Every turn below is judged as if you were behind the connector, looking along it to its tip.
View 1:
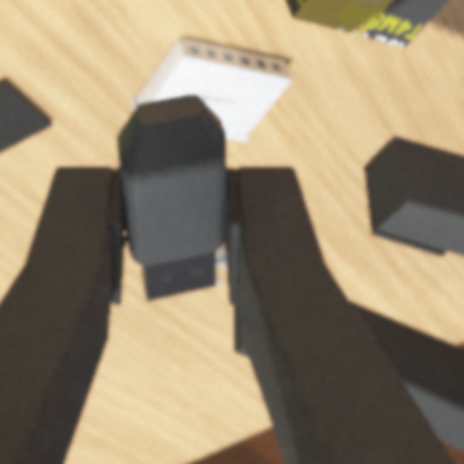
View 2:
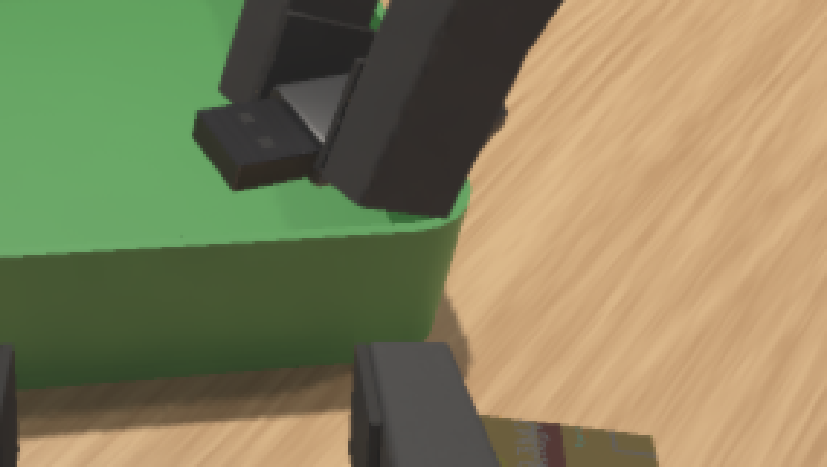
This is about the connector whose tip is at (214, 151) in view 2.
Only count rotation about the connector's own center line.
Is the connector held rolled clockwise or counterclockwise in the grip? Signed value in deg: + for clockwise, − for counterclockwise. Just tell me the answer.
-13
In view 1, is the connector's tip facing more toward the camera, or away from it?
Away
